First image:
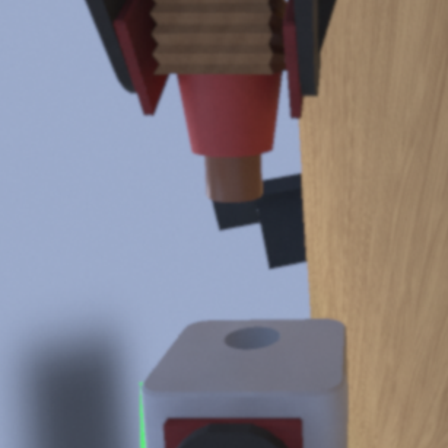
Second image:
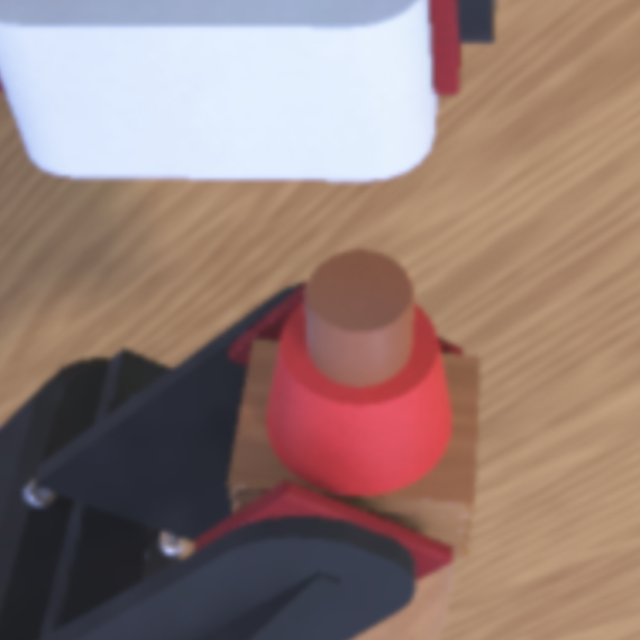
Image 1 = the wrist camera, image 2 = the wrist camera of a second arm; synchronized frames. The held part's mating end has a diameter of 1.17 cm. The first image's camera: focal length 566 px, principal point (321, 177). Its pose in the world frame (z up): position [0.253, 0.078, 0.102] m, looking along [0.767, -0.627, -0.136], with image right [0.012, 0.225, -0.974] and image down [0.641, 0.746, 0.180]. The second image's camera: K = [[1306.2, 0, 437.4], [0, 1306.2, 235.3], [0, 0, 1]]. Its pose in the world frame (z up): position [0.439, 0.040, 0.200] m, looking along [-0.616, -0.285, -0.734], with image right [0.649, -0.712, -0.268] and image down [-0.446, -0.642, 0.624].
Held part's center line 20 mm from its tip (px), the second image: (359, 394)
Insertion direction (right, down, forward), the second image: [-0.04, -0.68, -0.74]
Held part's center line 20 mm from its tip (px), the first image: (231, 98)
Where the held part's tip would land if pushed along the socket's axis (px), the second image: (332, 68)

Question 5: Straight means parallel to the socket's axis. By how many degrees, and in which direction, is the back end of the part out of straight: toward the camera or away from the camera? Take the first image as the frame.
5°, toward the camera

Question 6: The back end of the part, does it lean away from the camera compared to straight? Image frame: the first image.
No
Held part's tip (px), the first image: (234, 195)
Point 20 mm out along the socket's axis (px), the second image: (341, 205)

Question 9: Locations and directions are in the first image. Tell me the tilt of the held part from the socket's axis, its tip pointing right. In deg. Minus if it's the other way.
-1
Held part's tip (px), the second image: (359, 289)

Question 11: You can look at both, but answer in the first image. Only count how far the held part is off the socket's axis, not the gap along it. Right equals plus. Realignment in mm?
2.1 mm

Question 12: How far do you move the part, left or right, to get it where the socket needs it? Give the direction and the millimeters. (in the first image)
2.1 mm right
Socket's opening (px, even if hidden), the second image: (320, 51)
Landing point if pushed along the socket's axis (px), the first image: (242, 335)

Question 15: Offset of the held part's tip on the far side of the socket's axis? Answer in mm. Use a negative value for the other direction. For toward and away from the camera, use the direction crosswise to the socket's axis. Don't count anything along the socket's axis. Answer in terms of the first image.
1.8

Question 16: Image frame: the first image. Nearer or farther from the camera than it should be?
farther
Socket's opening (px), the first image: (252, 337)

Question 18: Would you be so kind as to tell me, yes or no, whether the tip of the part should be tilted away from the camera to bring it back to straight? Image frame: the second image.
Yes

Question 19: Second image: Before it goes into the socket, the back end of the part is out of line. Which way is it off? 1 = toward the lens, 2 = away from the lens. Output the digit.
2
